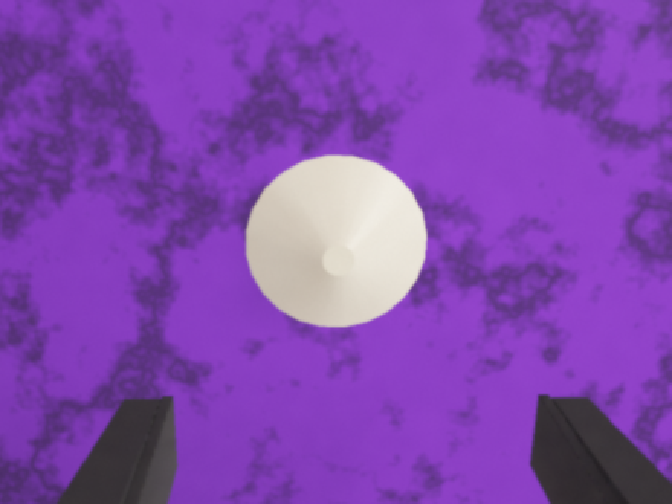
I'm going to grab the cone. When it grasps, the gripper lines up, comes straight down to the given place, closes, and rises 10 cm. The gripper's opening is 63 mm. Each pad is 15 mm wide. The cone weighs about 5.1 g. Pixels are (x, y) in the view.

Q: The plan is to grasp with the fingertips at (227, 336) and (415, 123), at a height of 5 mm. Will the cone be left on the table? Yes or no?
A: Yes
